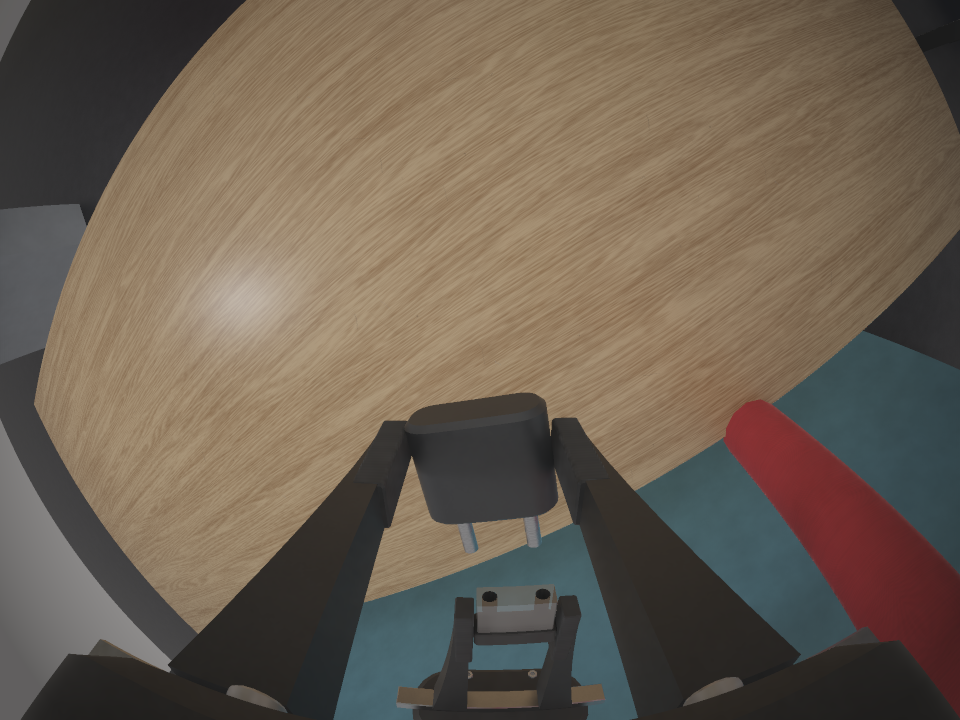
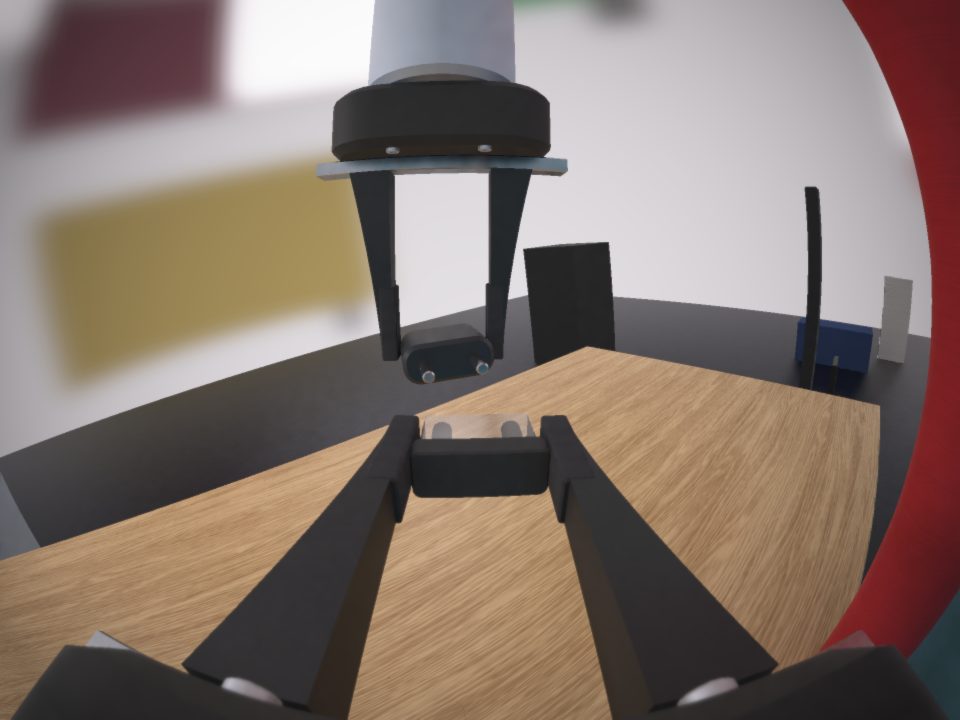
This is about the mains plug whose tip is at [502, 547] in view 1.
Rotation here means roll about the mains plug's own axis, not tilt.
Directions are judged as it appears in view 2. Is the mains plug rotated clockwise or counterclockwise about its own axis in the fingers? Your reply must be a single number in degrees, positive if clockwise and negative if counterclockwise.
-6
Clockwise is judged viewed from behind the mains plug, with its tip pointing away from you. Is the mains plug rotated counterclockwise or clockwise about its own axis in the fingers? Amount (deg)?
6 deg clockwise
